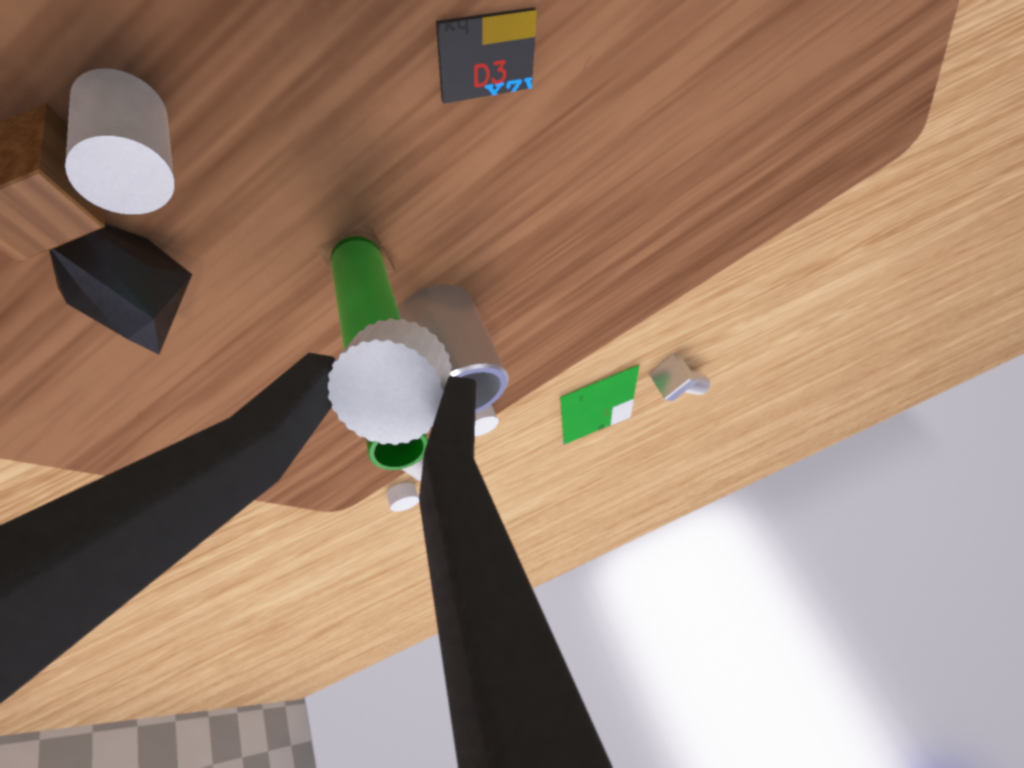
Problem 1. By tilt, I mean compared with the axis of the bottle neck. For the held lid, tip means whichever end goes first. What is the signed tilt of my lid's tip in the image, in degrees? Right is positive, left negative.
18.2°

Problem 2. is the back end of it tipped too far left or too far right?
left

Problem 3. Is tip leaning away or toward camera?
away

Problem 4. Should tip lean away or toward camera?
toward

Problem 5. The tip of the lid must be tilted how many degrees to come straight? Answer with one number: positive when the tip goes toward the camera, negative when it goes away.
+17.7°

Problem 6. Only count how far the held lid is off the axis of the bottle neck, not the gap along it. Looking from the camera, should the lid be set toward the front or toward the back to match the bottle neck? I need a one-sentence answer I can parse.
It should be set toward the back.

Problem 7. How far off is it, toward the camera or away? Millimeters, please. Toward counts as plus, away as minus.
+32.3 mm
